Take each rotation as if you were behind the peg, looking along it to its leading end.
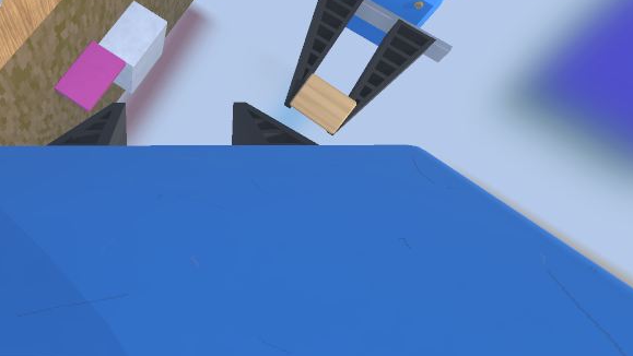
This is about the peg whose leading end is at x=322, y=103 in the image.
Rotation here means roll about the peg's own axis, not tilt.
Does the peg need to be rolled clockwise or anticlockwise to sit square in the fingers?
Clockwise
